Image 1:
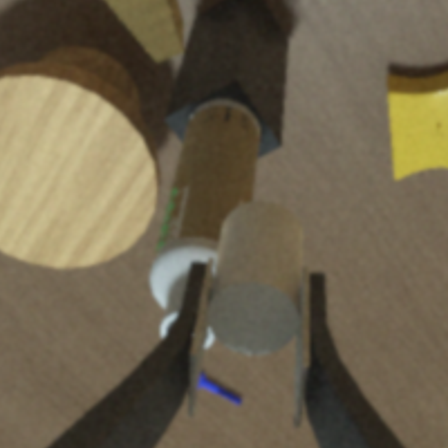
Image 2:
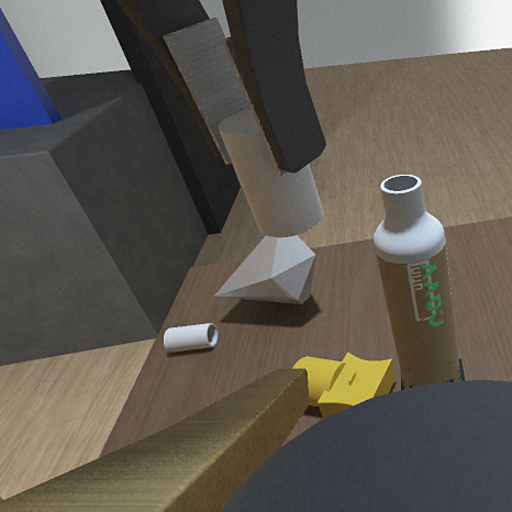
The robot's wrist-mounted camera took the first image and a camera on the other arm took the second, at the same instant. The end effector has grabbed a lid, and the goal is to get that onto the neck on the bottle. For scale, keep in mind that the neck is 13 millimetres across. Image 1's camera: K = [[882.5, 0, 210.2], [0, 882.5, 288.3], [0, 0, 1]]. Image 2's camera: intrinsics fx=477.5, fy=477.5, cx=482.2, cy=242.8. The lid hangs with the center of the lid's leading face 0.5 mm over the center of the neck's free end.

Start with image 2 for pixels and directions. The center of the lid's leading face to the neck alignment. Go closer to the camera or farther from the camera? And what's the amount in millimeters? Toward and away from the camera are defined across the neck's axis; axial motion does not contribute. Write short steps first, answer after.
Image 2: leading end at [291, 219], neck at [400, 183]
Image 1: leading end at [262, 235], neck at [187, 333]
Let g be the gap along the axis, d the offset away from image 2's camera, and s the offset to the right in image 2
s ≈ -33.0 mm
In image 2 it looks -6.0 mm out along the axis: 0.9 g + 0.44 d + 0.05 s = -6.0
In image 1 it looks 12.2 mm across the axis (right is positive): 0.78 d - 0.63 s = 12.2
Solving: g = 0.6 mm, d = -11.0 mm
Answer: farther, 11.0 mm

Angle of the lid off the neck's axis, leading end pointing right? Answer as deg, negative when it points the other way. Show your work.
Leading end at [291, 219]
20 mm back along its center line: [269, 154]
If it were straight, that would be at [270, 153]
The difference has a component of 1.7 px left
At about 4.16 px/mm, that's 1.7 / 4.16 = 0.4 mm
Its rear end leans asin(0.4 / 20) = 1° that way, so its leading end points right
Answer: 1

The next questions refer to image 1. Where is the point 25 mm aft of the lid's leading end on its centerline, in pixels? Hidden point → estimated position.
[254, 305]

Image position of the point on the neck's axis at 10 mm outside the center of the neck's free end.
[182, 362]

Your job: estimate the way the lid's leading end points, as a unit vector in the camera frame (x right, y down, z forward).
[0.11, -0.59, 0.80]

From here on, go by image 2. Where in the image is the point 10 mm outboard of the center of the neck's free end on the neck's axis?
[396, 153]

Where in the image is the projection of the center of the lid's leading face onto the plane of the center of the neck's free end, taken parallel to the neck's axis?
[292, 221]

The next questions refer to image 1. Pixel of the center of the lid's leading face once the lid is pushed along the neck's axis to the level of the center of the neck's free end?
[262, 233]
